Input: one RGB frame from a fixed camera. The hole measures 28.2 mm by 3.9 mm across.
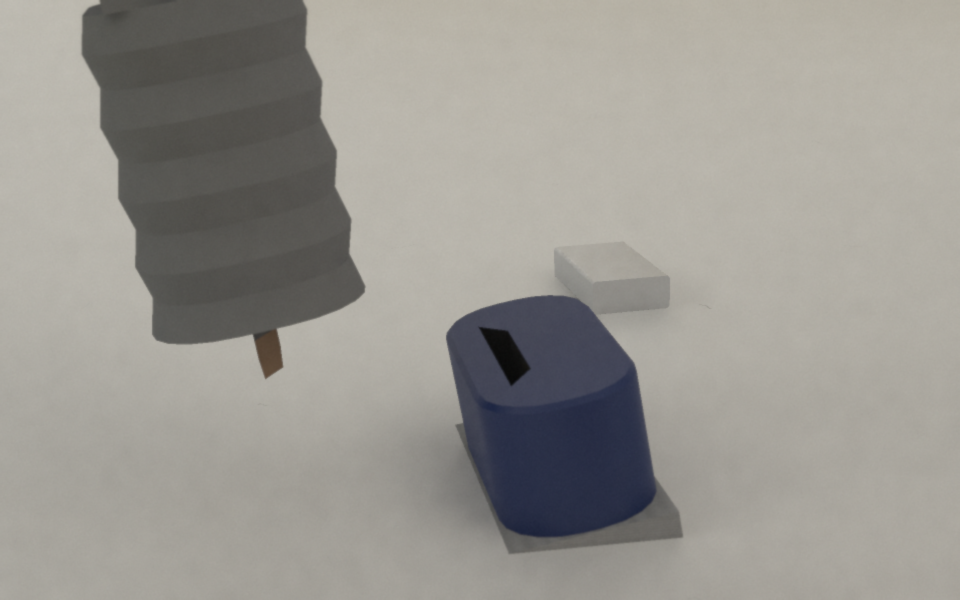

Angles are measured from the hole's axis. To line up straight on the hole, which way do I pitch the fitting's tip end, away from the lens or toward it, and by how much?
Away from the lens, 2°
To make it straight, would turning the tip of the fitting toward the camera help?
No
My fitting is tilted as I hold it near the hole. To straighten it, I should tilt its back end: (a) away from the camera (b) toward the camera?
b
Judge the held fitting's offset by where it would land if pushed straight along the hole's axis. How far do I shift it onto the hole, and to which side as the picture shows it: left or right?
34.0 mm to the right
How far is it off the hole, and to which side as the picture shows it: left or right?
34.0 mm to the left
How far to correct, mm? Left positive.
-34.0 mm
